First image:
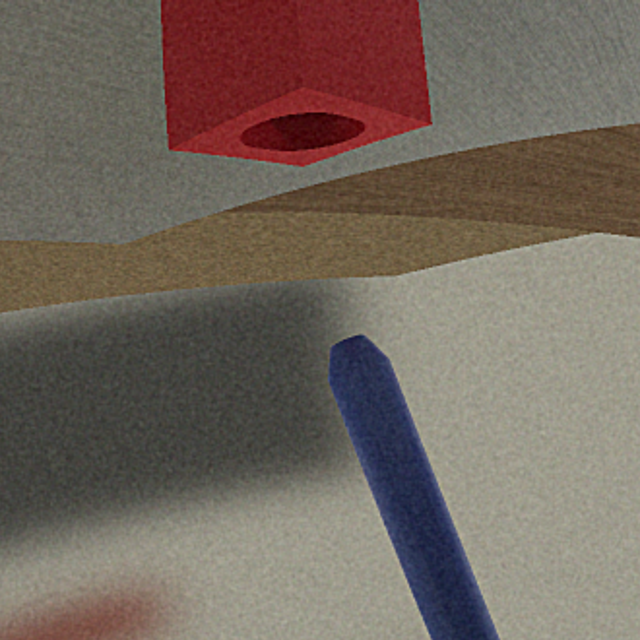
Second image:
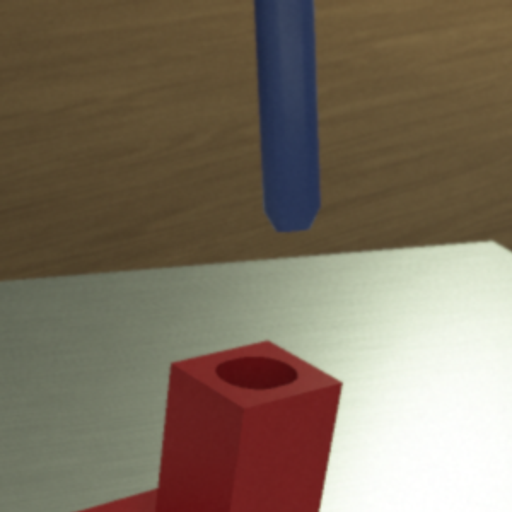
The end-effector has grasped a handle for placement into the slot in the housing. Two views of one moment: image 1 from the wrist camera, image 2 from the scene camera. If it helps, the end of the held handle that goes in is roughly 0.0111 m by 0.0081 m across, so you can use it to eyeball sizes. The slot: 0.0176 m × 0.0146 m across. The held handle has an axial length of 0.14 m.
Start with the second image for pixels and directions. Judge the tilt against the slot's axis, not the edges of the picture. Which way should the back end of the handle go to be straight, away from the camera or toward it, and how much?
Toward the camera, 12 degrees.

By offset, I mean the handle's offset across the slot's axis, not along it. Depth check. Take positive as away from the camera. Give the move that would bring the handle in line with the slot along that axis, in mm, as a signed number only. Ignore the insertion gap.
-3.1

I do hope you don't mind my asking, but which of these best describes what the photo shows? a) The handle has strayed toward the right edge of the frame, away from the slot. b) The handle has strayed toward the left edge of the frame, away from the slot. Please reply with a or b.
a

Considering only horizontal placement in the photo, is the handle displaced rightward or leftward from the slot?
It's displaced rightward.

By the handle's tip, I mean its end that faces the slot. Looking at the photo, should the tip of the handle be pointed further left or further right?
It should be pointed further left.

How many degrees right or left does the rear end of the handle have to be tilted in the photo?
11° right.
